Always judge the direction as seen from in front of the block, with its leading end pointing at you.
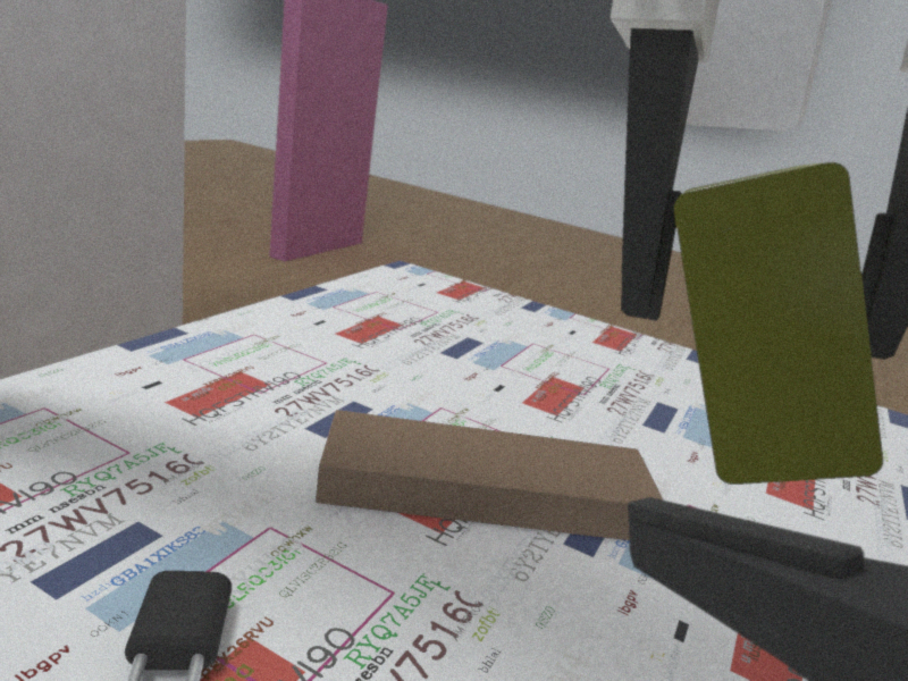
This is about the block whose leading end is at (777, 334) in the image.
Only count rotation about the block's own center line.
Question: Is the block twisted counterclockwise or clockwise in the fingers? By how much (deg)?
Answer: counterclockwise, 19°
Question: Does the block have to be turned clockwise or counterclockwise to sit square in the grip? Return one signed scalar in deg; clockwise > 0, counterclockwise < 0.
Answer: 19
